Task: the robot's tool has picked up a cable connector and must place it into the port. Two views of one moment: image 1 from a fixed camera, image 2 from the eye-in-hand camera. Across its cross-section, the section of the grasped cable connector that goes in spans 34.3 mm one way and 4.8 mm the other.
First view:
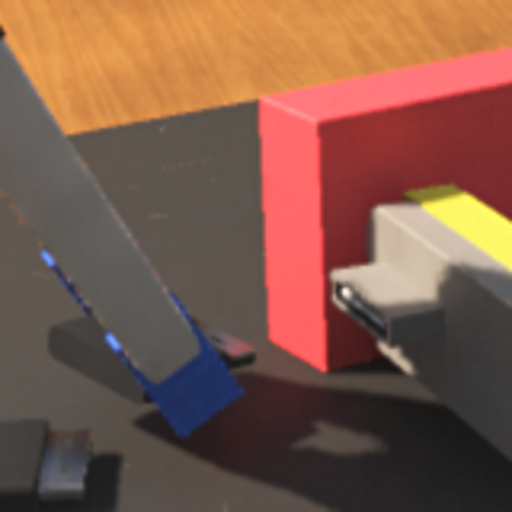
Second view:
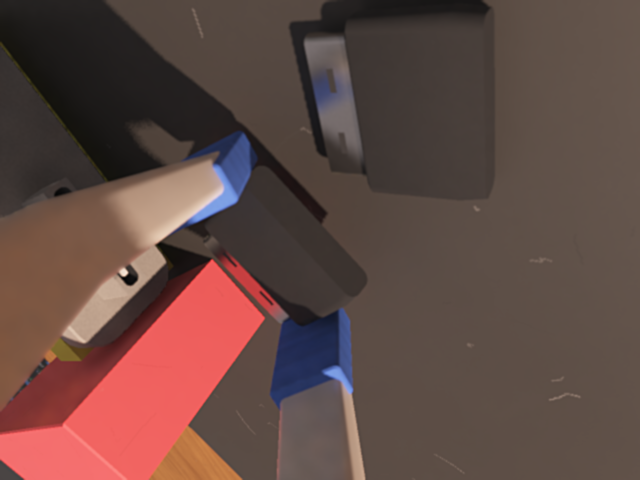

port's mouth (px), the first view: (360, 309)
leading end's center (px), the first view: (212, 335)
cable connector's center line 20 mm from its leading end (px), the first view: (152, 350)
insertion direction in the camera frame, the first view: [0.90, -0.15, 0.42]
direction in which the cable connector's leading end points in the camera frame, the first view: [0.68, -0.14, 0.72]
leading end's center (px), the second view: (246, 279)
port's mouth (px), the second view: (98, 238)
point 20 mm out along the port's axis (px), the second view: (135, 226)
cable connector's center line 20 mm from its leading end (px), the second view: (275, 256)
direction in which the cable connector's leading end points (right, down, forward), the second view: [-0.49, 0.36, 0.79]
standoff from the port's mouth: 29 mm
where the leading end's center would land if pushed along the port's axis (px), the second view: (187, 288)
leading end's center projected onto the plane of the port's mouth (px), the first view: (316, 317)
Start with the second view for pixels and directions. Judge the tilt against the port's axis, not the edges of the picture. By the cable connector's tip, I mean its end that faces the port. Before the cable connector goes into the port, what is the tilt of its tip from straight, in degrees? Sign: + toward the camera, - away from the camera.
-15°
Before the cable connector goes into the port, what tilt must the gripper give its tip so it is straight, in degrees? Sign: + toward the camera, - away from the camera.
+15°
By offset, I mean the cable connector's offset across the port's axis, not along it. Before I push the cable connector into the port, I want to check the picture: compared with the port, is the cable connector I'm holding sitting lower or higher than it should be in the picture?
lower
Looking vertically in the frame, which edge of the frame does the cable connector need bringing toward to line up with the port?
The top edge
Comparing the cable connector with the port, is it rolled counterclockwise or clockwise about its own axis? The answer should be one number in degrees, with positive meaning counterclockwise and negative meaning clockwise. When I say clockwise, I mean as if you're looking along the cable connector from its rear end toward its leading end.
-4
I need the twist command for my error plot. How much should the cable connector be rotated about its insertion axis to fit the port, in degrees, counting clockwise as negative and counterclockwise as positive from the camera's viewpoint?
4°
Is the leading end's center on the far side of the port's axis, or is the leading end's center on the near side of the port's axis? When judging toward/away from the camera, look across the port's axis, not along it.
far side
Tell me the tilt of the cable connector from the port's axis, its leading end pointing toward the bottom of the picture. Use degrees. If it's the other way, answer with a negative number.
+15
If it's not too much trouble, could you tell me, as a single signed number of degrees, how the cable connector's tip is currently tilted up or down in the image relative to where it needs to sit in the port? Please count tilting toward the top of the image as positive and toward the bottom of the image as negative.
-15°
